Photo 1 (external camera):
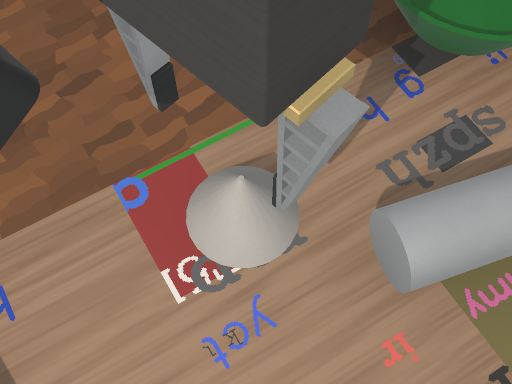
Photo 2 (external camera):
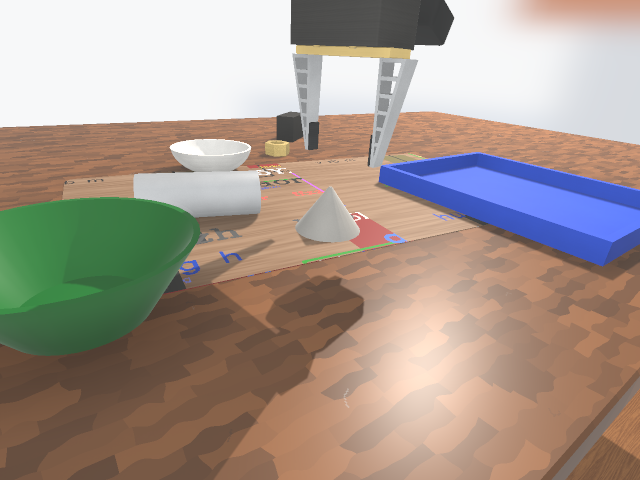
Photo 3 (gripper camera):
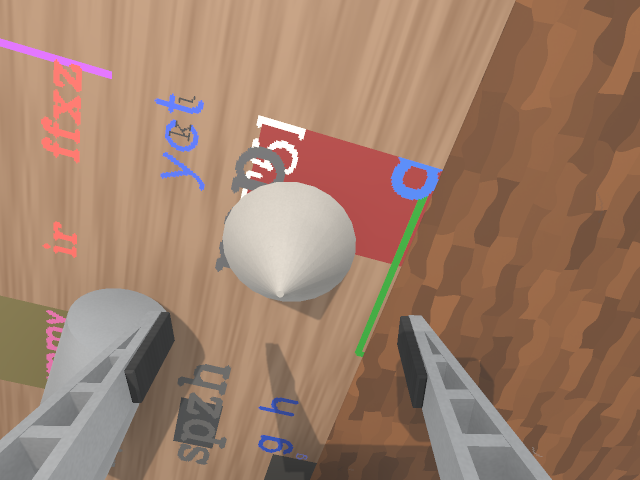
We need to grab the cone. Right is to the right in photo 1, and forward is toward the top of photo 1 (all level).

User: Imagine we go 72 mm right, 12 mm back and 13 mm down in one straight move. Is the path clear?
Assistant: Yes.
